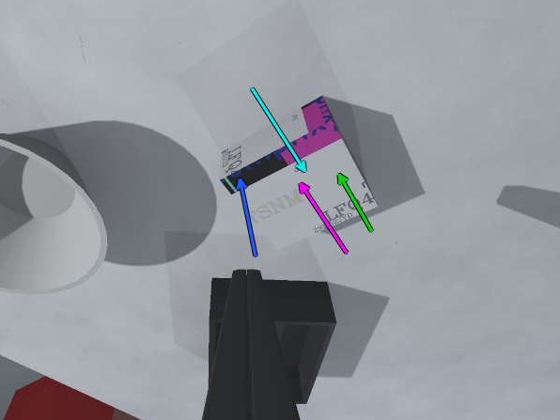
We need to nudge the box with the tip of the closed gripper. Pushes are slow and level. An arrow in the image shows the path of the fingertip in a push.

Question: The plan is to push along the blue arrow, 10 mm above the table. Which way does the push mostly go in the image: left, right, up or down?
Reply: up

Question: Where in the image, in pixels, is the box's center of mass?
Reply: (297, 178)

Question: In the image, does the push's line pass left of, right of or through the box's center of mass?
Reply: Left of it

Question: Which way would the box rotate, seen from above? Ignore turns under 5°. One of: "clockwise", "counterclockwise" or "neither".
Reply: clockwise
